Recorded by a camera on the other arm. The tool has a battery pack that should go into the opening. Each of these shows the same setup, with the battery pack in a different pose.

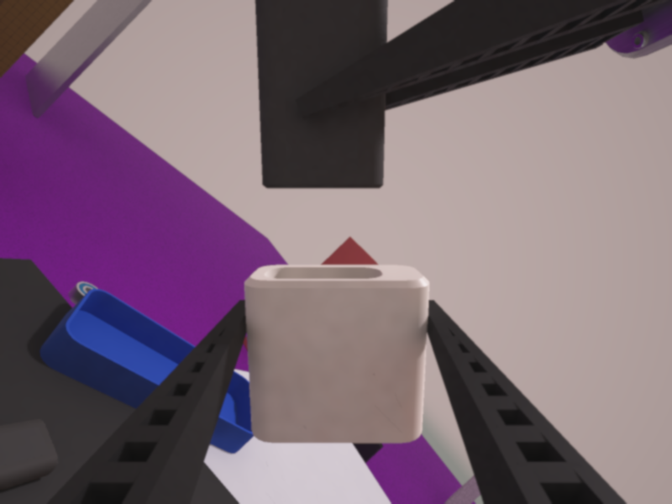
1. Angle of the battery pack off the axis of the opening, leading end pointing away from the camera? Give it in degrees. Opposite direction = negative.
0.0

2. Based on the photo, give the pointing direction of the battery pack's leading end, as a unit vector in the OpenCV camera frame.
[0.00, 0.98, 0.19]

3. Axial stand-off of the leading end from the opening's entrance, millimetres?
26 mm

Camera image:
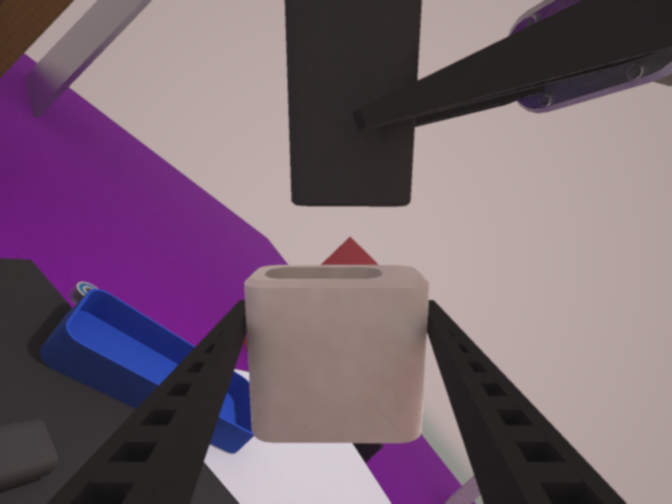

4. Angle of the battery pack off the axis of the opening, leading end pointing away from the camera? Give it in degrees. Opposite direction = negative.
4.5

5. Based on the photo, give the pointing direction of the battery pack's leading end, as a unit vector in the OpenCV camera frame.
[0.00, 0.96, 0.27]

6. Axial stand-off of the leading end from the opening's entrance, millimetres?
22 mm

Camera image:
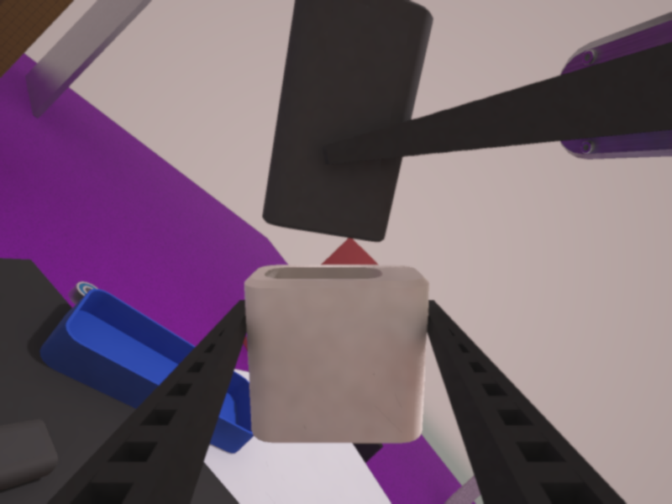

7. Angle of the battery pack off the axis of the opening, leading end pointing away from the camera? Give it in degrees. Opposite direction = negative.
1.0

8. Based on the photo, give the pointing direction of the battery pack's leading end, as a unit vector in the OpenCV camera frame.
[-0.19, 0.96, 0.20]

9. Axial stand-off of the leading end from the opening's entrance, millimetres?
14 mm

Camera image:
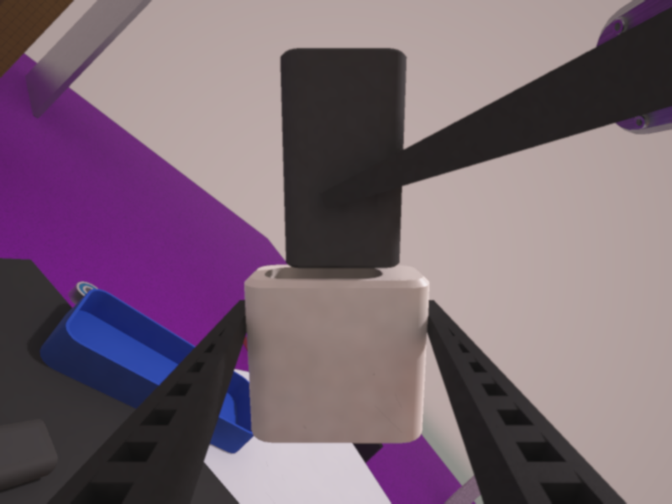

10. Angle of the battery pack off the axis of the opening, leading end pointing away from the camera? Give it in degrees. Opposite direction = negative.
0.0

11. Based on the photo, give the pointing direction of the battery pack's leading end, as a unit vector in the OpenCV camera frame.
[0.00, 0.98, 0.19]

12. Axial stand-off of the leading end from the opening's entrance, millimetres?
2 mm

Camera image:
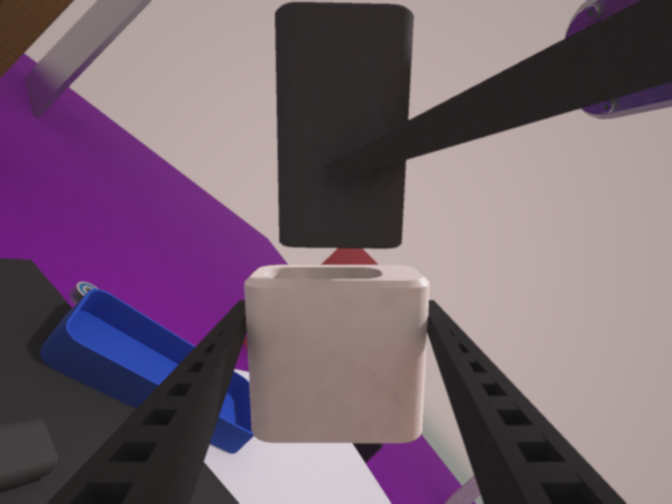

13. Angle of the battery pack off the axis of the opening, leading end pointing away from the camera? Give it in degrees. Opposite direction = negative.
0.9

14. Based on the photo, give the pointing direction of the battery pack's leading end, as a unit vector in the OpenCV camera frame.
[-0.01, 0.98, 0.21]

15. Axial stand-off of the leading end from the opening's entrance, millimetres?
10 mm

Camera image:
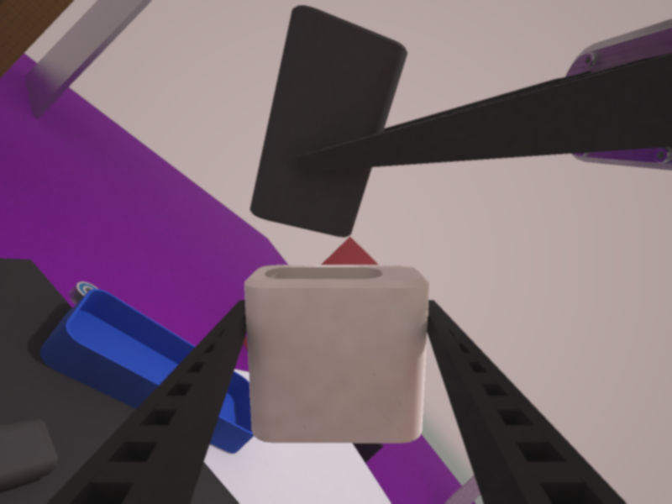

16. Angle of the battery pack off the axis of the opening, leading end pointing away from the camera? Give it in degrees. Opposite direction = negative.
9.0

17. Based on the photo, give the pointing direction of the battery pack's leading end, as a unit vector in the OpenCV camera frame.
[-0.28, 0.91, 0.31]

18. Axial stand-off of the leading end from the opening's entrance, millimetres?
15 mm

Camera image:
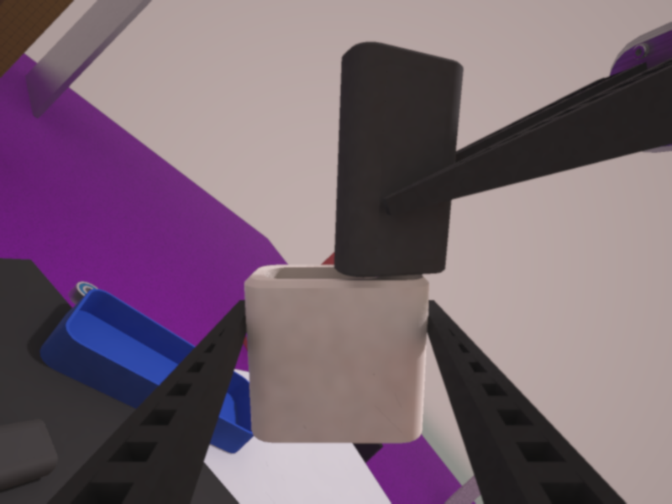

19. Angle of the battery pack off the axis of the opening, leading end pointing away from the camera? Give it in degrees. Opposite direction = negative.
-1.3

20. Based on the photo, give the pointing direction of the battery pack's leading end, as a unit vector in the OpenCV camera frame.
[-0.04, 0.98, 0.17]

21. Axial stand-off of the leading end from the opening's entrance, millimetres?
1 mm
